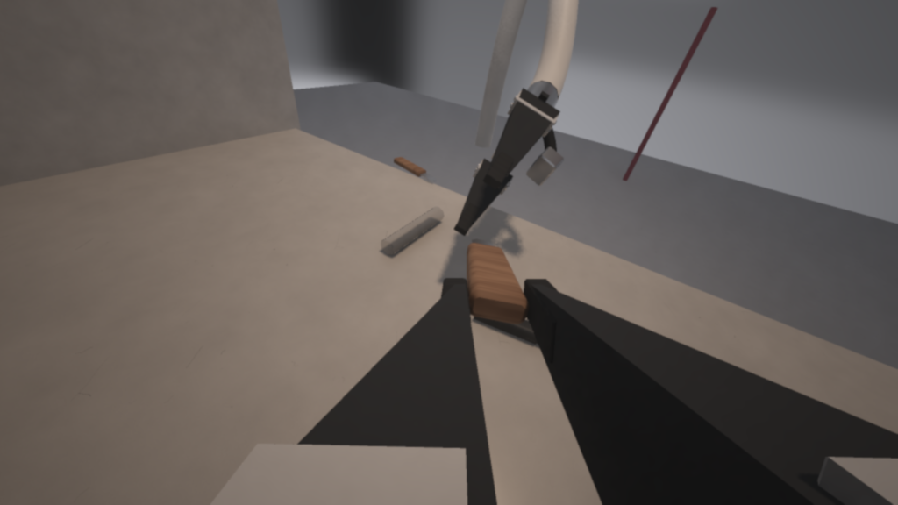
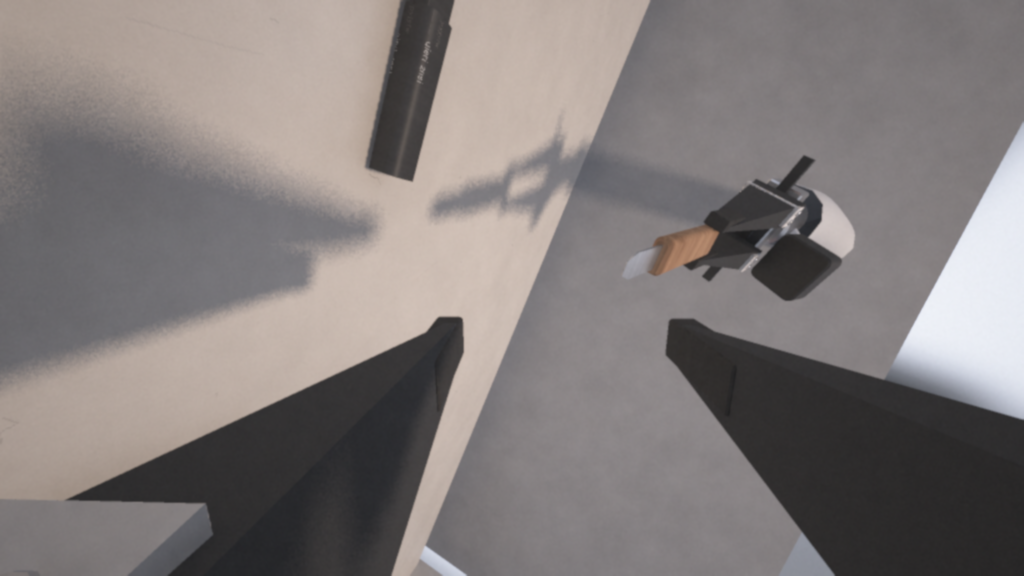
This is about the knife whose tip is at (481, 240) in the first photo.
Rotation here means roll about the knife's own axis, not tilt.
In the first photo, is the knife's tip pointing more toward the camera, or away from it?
Away
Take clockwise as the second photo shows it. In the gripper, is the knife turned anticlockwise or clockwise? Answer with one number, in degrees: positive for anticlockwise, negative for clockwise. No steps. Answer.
11
